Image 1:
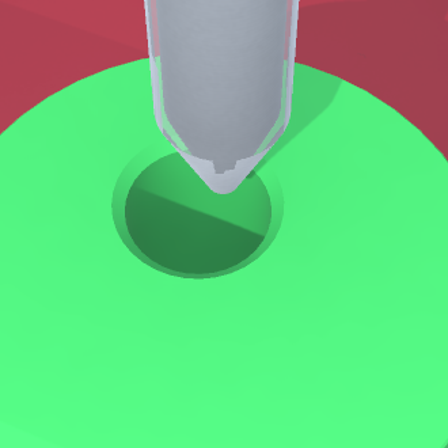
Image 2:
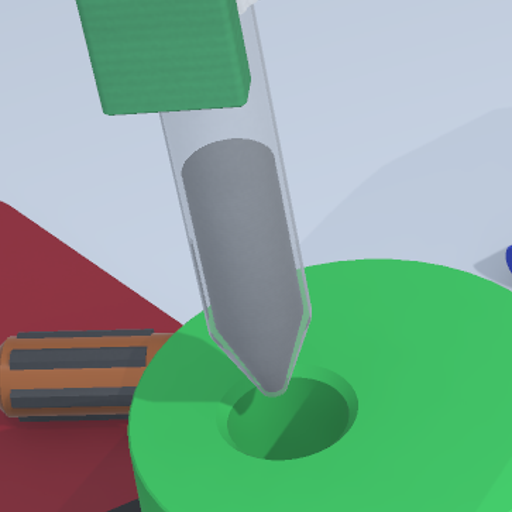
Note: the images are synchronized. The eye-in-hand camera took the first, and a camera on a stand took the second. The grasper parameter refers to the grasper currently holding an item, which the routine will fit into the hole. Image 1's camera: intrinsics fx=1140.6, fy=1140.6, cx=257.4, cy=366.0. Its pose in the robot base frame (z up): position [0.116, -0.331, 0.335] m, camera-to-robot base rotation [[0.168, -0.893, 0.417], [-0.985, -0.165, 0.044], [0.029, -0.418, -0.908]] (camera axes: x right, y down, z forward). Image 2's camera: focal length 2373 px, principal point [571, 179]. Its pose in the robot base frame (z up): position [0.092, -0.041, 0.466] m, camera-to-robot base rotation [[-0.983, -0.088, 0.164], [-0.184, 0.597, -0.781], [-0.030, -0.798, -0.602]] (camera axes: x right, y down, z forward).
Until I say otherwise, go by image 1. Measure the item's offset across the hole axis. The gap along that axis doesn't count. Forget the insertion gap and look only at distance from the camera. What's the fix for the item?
Move it toward the camera.
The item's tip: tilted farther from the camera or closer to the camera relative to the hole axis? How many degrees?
Closer, 3°
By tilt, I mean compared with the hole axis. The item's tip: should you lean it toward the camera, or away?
away
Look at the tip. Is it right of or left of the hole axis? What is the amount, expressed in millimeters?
Right, 3.4 mm
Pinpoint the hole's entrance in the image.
[198, 203]
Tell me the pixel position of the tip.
[223, 181]
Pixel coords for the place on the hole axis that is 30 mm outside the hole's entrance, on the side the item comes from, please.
[193, 54]
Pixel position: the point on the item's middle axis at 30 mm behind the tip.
[221, 16]
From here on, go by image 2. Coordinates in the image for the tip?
[274, 388]
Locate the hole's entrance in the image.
[287, 410]
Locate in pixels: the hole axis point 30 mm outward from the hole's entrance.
[267, 268]
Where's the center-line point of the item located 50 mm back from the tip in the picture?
[223, 143]
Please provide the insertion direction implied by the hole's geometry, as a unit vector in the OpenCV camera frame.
[0.03, 0.80, 0.60]
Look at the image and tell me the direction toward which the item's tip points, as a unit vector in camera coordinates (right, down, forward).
[0.08, 0.79, 0.61]
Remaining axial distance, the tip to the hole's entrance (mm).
1.9 mm
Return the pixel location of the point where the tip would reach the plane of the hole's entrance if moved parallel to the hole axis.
[275, 397]
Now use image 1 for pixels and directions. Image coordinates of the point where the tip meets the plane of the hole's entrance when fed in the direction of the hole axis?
[223, 189]
